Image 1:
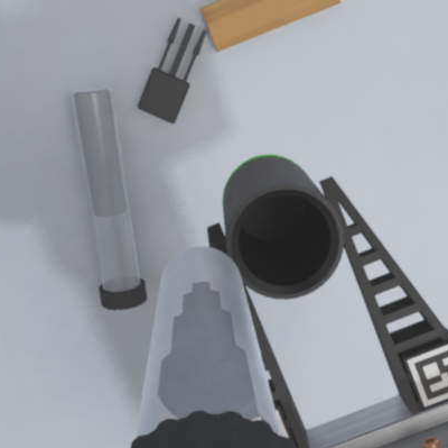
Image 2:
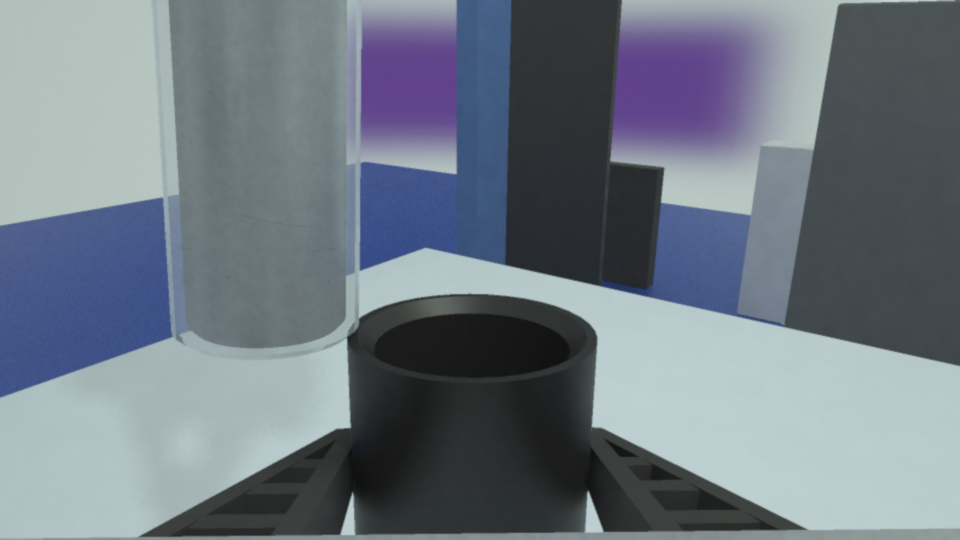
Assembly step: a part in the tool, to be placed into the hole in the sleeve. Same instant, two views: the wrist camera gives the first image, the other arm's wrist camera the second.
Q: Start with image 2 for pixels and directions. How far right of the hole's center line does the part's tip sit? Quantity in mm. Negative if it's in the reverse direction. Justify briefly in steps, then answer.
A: Tip at x=269, y=330, hole at x=472, y=330
Gap along the axis ≈ 0.6 mm
Pushed straight in, it lands at x=269, y=335
Its miss has a component of 203.1 px left
Scale that way ≈ 7.98 px/mm
Offset = 203.1 / 7.98 = 25.5 mm
=> -25.5
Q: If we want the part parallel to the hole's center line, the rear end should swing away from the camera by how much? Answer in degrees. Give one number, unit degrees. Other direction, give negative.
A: -2
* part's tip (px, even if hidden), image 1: x=201, y=285
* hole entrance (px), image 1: x=285, y=243
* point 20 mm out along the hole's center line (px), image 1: x=293, y=263
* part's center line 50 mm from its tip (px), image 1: x=204, y=346
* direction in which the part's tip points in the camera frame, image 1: [-0.06, -0.28, 0.96]
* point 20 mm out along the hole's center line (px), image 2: x=474, y=175
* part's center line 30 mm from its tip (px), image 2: x=262, y=81
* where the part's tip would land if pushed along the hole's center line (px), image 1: x=201, y=284
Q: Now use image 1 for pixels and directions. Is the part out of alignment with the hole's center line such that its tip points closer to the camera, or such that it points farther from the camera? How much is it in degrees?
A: farther, 2°
